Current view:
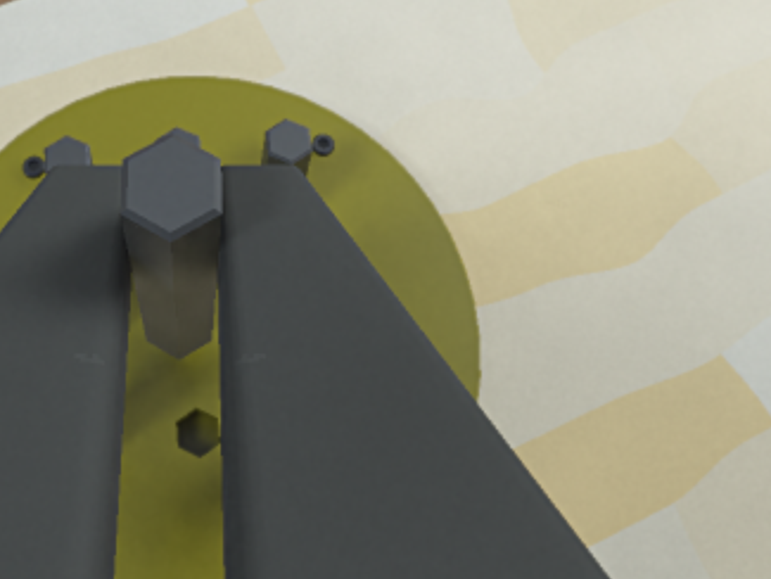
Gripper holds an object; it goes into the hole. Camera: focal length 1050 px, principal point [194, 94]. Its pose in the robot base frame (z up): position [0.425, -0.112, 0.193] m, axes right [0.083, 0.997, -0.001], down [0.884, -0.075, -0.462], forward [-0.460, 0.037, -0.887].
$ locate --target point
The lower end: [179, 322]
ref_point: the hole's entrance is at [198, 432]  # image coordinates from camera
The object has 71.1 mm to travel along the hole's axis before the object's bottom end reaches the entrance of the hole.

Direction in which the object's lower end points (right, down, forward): [0.00, 0.42, 0.91]

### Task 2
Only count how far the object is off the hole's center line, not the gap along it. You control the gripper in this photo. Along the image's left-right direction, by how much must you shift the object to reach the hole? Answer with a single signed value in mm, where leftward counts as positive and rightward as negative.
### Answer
-2 mm

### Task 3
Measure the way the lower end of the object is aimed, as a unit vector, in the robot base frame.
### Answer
[-0.05, 0.00, -1.00]
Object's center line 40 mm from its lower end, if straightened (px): [171, 173]
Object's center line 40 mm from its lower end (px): [172, 200]

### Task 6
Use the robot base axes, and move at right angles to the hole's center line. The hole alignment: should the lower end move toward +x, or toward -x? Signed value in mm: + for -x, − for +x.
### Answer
1

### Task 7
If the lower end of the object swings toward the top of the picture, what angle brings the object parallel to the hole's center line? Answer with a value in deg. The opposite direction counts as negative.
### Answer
-3

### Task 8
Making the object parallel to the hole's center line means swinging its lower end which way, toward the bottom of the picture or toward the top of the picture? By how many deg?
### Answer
Down, 3 deg
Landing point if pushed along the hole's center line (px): [185, 438]

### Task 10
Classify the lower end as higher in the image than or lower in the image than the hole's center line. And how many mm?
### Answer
Lower, 1 mm

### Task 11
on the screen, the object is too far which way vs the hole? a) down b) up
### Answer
a
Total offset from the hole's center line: 2 mm
